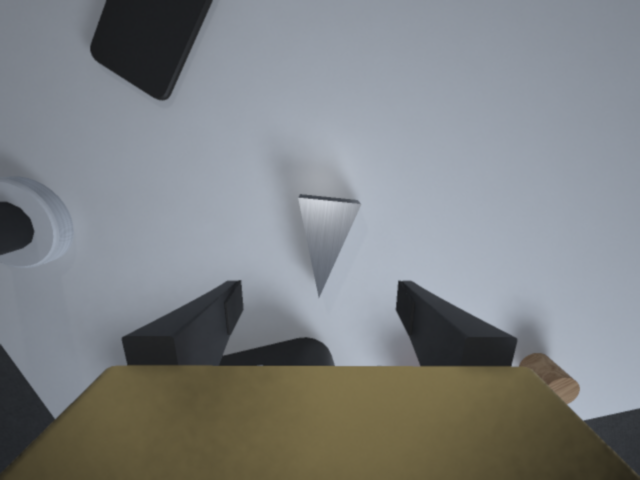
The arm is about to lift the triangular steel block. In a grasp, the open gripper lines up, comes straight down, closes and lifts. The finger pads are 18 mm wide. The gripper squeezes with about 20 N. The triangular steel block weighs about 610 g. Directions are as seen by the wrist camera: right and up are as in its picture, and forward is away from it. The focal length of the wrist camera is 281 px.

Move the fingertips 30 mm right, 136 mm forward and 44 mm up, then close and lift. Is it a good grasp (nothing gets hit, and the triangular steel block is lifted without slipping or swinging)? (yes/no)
no

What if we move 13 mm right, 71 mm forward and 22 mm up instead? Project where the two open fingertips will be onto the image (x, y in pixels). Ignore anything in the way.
(284, 249) and (389, 249)

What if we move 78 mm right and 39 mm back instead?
(410, 313) and (617, 314)

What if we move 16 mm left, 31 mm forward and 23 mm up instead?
(231, 250) and (359, 250)

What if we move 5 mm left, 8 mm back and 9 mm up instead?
(228, 281) and (391, 281)

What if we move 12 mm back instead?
(236, 299) and (403, 300)

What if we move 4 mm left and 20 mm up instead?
(235, 257) and (389, 257)

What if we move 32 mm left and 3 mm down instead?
(183, 300) and (337, 301)

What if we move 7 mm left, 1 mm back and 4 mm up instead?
(229, 287) and (383, 287)
